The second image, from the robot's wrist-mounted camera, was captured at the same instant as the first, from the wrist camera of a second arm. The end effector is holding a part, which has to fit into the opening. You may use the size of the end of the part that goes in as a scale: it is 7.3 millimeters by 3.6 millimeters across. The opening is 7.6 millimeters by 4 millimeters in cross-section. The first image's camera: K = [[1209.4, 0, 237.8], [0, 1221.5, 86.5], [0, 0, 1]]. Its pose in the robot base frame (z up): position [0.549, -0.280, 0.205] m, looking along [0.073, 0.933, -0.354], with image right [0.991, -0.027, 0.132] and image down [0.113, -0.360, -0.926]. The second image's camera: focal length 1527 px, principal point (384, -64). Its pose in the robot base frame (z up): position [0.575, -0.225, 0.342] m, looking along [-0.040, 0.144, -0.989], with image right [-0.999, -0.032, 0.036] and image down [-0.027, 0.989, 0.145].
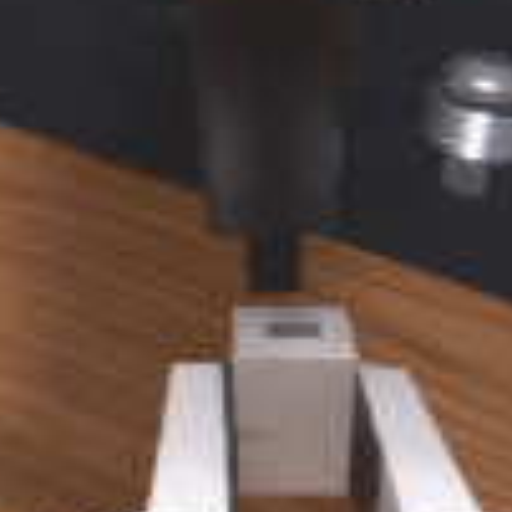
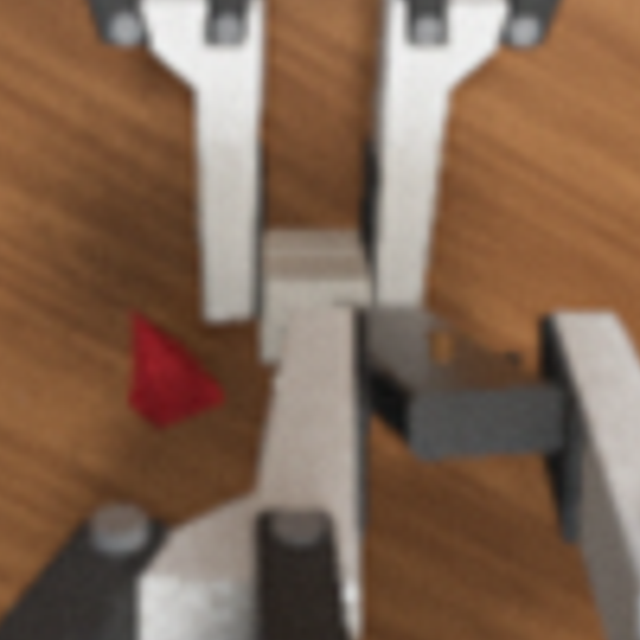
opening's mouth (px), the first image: (293, 329)
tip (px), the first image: (274, 285)
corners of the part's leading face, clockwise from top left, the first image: (247, 277), (300, 274), (301, 293), (248, 295)
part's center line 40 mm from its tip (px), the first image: (265, 38)
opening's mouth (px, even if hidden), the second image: (317, 322)
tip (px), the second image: (347, 316)
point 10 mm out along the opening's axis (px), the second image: (323, 349)
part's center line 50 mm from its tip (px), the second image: (430, 378)
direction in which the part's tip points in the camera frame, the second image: [-0.22, 0.09, 0.97]
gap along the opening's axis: 10.0 mm
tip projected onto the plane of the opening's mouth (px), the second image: (340, 290)
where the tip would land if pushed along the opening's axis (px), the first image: (271, 348)
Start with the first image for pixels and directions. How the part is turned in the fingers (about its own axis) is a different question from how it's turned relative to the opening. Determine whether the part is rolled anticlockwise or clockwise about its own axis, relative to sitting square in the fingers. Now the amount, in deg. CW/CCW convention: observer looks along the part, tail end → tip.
Hard to tell from this view: somewhere between 28.0° clockwise and 6.0° anticlockwise. I'd look again from closer, or from another side.
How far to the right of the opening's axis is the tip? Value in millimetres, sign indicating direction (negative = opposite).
-3.0
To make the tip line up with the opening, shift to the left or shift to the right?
right
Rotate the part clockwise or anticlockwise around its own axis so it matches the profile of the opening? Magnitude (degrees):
Can't tell exactly from this view: somewhere between 7.0° clockwise and 28.0° anticlockwise. A closer look or another angle would help.
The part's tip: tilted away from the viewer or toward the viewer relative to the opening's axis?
away
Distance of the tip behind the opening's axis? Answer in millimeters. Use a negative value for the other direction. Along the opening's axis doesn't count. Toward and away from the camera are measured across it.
-5.5
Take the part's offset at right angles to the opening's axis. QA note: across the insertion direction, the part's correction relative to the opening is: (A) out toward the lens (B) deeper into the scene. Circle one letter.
B
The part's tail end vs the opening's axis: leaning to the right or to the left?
left
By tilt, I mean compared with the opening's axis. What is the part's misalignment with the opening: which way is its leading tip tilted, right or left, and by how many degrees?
Right, 3.6 degrees
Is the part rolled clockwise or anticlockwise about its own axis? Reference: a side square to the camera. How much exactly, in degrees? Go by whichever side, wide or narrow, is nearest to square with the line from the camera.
Unclear from this view: somewhere between 10.0° clockwise and 35.0° anticlockwise. I'd look again from closer, or from another side.
